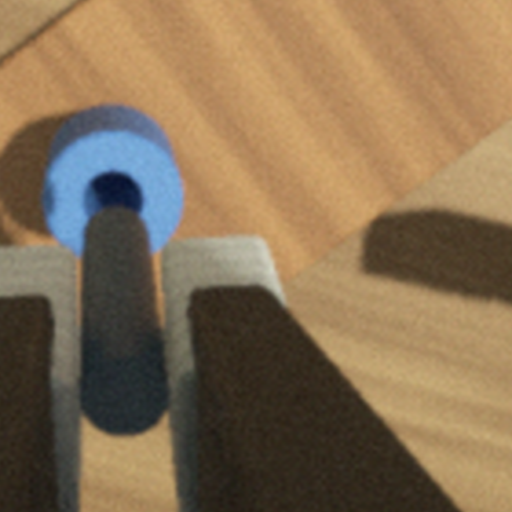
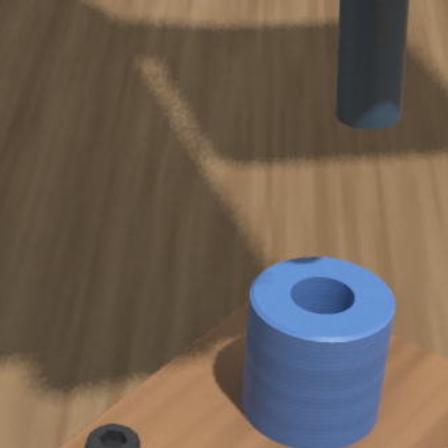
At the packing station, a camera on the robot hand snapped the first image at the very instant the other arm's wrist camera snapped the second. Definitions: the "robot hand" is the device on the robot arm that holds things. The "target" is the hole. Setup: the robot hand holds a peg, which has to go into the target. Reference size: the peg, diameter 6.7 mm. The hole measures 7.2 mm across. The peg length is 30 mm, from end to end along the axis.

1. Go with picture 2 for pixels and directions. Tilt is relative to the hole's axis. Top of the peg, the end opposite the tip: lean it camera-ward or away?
Away
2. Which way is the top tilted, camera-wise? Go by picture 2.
Toward the camera.
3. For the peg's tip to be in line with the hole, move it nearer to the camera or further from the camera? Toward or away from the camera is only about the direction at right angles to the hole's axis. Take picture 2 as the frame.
Nearer
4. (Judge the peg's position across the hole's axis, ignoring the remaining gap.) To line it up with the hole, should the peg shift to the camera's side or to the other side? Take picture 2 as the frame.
the camera's side
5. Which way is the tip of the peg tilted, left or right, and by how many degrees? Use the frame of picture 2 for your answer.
Right, 4 degrees
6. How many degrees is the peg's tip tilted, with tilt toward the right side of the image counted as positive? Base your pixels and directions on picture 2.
4°
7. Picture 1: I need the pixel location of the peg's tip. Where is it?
(115, 238)
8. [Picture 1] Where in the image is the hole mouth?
(112, 200)
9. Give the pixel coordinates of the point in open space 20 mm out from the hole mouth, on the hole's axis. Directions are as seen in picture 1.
(115, 256)
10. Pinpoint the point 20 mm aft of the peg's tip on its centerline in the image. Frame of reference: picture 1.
(121, 332)
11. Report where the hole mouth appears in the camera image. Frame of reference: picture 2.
(322, 295)
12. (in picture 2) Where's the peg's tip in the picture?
(368, 113)
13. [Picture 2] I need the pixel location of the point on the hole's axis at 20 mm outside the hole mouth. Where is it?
(341, 137)
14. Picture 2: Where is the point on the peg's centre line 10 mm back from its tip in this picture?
(373, 22)
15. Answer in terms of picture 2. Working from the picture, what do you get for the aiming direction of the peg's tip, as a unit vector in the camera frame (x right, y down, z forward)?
[0.07, 0.78, 0.62]
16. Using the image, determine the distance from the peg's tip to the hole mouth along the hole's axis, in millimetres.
22.4 mm
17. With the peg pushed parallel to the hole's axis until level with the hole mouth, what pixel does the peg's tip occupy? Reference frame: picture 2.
(344, 292)
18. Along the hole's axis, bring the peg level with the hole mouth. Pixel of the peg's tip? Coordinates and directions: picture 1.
(112, 178)
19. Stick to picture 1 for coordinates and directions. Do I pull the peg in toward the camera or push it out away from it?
Push it out away from the camera, 2.6 mm.
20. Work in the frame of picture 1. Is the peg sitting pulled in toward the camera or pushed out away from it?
Pulled in toward the camera, 2.6 mm.
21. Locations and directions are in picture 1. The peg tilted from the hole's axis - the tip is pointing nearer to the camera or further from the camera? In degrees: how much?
Nearer, 5°
